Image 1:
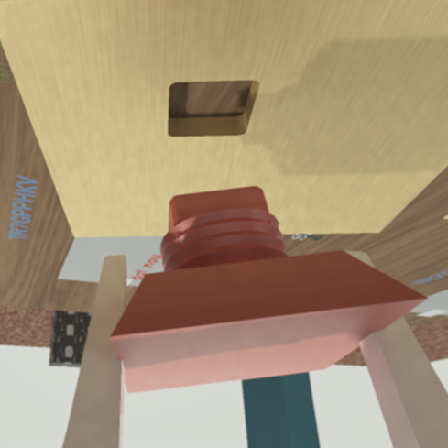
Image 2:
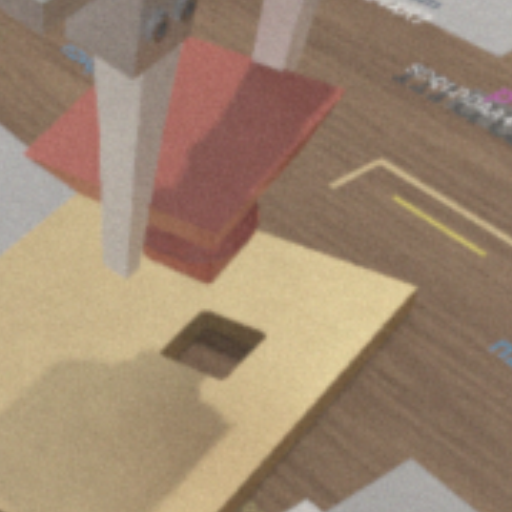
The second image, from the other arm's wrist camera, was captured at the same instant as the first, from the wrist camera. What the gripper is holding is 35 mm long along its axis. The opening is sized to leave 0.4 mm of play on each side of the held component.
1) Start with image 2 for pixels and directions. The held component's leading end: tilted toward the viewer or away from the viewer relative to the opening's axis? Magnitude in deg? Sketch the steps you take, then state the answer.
Leading end at [199, 245]
30 mm back along its center line: [186, 142]
If it were straight, that would be at [189, 132]
The difference has a component of 8.9 px toward the viewer
At about 2.39 px/mm, that's 8.9 / 2.39 = 3.7 mm
Its rear end leans asin(3.7 / 30) = 7° that way, so its leading end points away from the viewer
=> 7 deg away
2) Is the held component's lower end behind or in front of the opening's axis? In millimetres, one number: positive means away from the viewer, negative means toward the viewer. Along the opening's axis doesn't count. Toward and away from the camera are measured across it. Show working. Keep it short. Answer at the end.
Image 2: leading end at [199, 245], opening at [213, 343]
Image 1: leading end at [211, 213], opening at [210, 110]
Let g be the gap along the axis, d the offset away from image 2's camera, and s the offset to the right in image 2
s ≈ -1.3 mm
In image 2 it looks 24.2 mm out along the axis: 0.77 g + 0.64 d = 24.2
In image 1 it looks -1.9 mm across the axis (right is positive): -0.87 d - 0.49 s = -1.9
Solving: g = 29.0 mm, d = 2.9 mm
=> 2.9
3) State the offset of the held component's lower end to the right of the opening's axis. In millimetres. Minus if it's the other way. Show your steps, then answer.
Leading end at [199, 245], opening at [213, 343]
Gap along the axis ≈ 29.1 mm
Pushed straight in, it lands at [208, 337]
Its miss has a component of 4.7 px to the left
Scale that way ≈ 3.61 px/mm
Offset = 4.7 / 3.61 = 1.3 mm
=> -1.3
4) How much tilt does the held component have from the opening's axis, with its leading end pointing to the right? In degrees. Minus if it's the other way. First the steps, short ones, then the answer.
Leading end at [199, 245]
30 mm back along its center line: [186, 142]
If it were straight, that would be at [189, 132]
The difference has a component of 3.7 px to the left
At about 4.35 px/mm, that's 3.7 / 4.35 = 0.9 mm
Its rear end leans asin(0.9 / 30) = 2° that way, so its leading end points to the right
=> 2
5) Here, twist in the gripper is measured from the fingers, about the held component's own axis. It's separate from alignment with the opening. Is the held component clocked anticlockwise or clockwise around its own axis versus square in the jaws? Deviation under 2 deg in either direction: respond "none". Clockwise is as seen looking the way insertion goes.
none
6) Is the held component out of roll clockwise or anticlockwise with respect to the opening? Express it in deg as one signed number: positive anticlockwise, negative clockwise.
0
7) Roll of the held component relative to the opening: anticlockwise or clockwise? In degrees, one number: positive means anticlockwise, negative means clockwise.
0
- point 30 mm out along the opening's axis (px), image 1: [218, 210]
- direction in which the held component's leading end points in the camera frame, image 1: [-0.11, -0.87, 0.48]
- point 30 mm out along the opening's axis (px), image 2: [205, 249]
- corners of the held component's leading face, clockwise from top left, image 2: [190, 207], [255, 234], [209, 286], [144, 257]
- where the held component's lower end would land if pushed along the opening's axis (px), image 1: [203, 117]
